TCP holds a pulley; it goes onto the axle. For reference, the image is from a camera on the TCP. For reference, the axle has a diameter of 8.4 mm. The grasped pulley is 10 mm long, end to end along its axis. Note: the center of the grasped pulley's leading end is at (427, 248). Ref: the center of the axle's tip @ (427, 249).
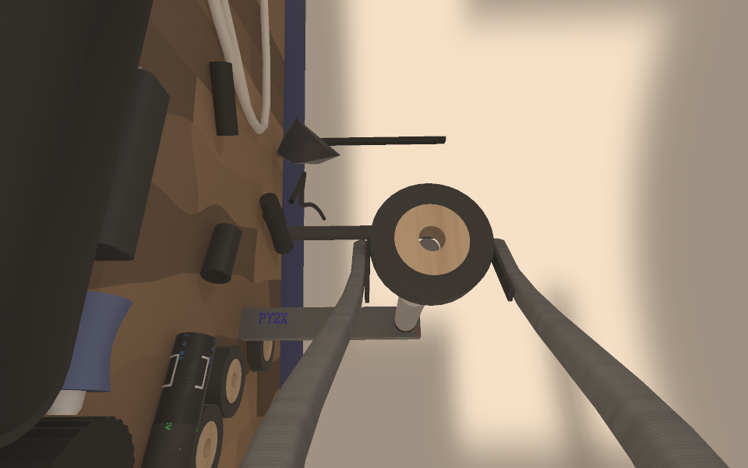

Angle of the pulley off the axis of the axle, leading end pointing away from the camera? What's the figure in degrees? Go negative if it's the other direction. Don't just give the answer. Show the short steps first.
Leading end at (427, 248)
10 mm back along its center line: (432, 238)
If it were straight, that would be at (431, 237)
The difference has a component of 0.3 px closer to the camera
At about 2.83 px/mm, that's 0.3 / 2.83 = 0.1 mm
Its back end leans asin(0.1 / 10) = 1° that way, so its leading end points farther from the camera
So: +1
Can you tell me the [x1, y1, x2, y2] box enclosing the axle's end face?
[415, 238, 439, 260]
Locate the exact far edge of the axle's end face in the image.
(431, 238)
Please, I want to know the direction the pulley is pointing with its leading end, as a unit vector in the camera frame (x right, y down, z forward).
[-0.02, 0.36, 0.93]
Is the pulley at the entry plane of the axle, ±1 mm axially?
Yes
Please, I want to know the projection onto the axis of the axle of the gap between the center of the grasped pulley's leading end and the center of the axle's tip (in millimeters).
0.9
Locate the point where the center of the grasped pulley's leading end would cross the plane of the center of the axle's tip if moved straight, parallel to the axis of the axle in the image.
(427, 249)
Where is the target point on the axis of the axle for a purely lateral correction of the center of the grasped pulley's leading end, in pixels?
(428, 248)
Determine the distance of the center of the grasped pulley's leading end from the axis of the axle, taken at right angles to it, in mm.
0.2
